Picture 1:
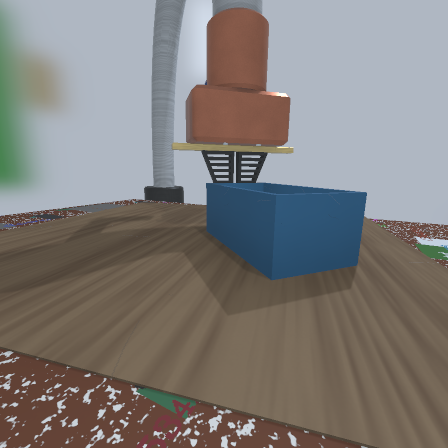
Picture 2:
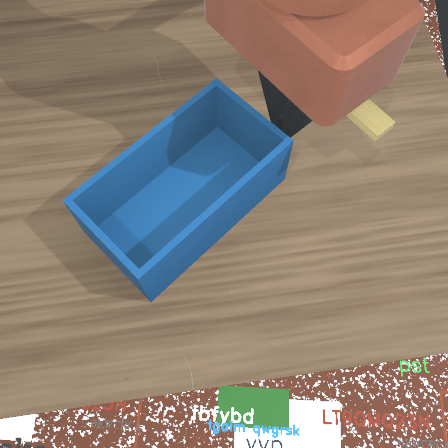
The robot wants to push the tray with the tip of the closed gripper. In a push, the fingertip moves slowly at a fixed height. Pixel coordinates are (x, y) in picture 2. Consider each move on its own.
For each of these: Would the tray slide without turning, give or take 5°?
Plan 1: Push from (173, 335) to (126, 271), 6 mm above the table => No
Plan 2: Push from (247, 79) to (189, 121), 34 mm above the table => No
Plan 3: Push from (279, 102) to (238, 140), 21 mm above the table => Yes
